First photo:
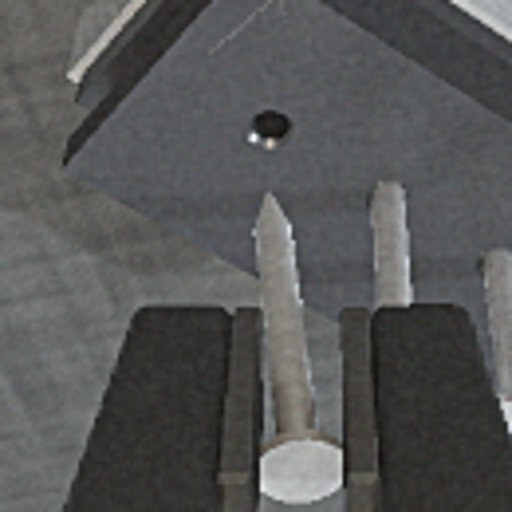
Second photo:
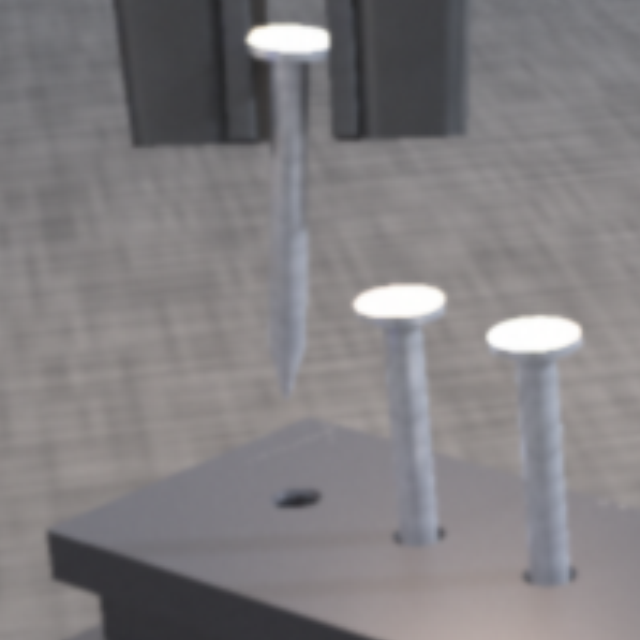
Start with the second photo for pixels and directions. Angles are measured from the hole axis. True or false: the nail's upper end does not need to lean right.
true

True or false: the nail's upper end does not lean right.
false
